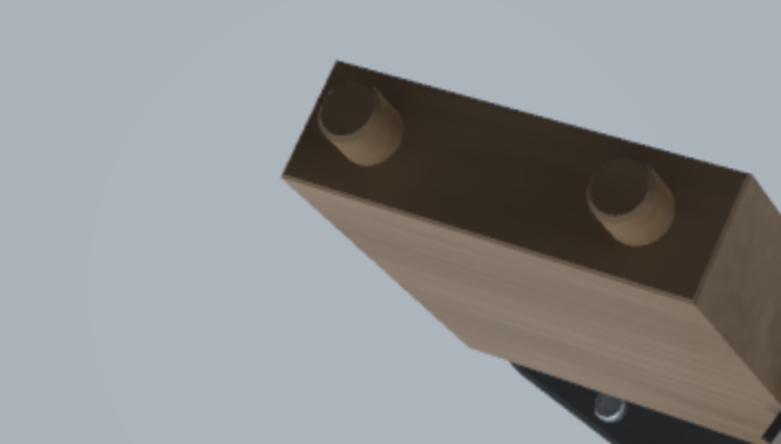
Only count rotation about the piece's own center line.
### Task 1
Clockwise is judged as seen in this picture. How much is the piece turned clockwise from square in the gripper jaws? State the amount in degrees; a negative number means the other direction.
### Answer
-16.7
